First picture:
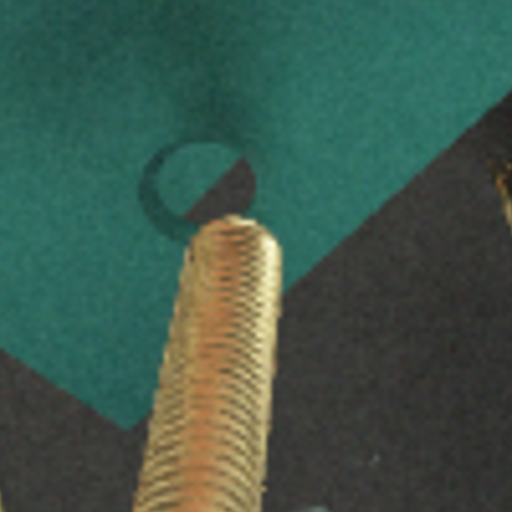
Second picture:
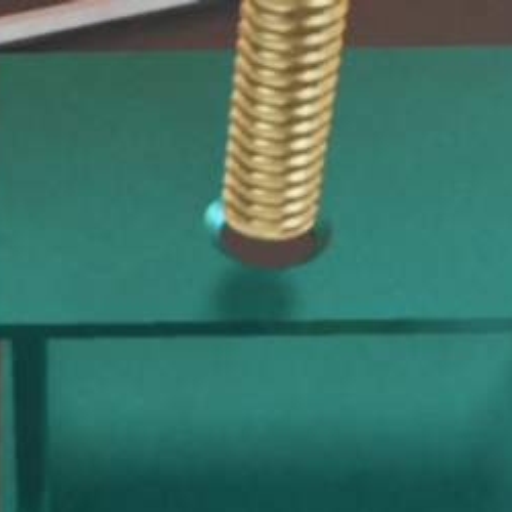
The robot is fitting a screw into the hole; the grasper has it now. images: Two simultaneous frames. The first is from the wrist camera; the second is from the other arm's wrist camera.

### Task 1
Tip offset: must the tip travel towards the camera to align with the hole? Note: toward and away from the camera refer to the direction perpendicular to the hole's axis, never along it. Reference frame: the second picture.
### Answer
No

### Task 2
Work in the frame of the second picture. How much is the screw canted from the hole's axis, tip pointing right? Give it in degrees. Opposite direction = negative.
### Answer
1

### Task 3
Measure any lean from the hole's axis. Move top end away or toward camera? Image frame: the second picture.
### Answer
toward

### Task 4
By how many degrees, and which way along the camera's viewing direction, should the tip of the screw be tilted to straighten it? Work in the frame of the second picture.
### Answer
6° away from the camera

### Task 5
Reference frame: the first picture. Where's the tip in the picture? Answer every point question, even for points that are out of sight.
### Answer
(234, 257)

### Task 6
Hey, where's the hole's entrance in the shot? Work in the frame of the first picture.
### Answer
(205, 192)

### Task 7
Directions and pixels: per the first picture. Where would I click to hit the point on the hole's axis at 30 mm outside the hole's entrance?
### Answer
(203, 337)

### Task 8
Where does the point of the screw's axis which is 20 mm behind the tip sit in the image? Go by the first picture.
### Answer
(221, 346)

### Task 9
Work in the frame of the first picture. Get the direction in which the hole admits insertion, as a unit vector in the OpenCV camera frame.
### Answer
[0.07, -0.65, 0.76]

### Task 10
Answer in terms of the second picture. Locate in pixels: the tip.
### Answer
(267, 216)

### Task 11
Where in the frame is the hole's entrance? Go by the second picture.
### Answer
(268, 226)

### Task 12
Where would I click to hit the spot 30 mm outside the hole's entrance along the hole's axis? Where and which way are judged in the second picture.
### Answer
(298, 26)

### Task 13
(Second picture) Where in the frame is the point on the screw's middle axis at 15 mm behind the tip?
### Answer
(280, 109)

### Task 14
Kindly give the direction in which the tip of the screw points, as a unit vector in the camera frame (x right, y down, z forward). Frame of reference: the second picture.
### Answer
[0.01, 0.71, 0.70]

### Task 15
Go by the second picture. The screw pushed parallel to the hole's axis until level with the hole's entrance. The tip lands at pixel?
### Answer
(261, 257)

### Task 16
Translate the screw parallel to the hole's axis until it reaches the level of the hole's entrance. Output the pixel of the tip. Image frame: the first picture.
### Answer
(233, 227)
